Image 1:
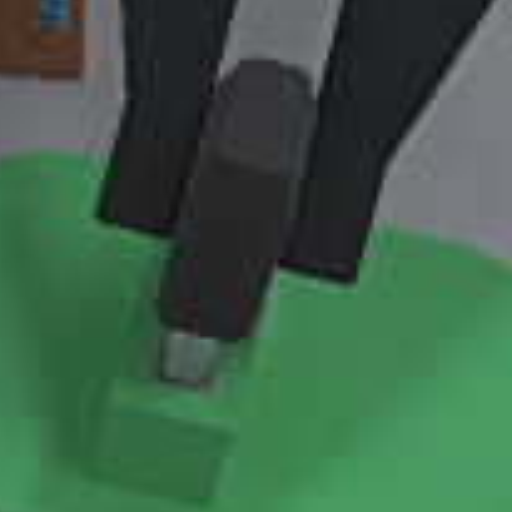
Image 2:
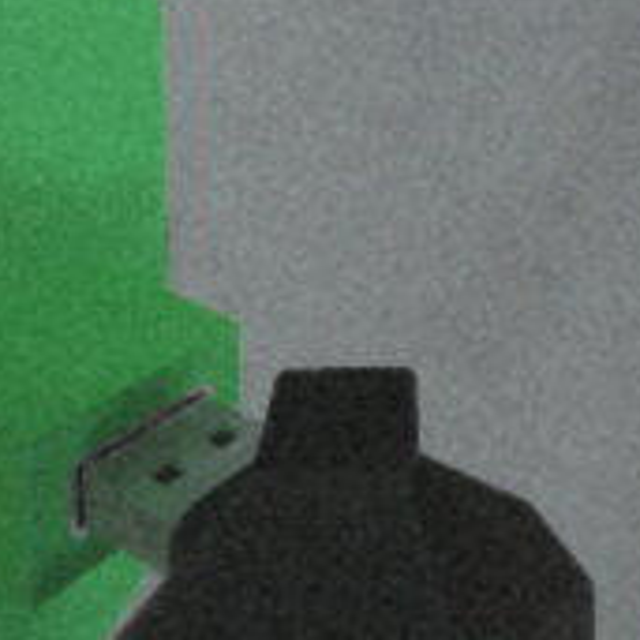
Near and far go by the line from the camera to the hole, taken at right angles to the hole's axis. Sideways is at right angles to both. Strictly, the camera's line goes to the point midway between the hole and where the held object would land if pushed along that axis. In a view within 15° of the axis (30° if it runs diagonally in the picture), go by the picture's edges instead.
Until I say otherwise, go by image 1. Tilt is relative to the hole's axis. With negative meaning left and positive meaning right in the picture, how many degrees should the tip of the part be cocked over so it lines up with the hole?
2°
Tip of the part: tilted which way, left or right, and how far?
2° to the left
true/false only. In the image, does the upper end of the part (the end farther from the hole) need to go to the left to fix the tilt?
true
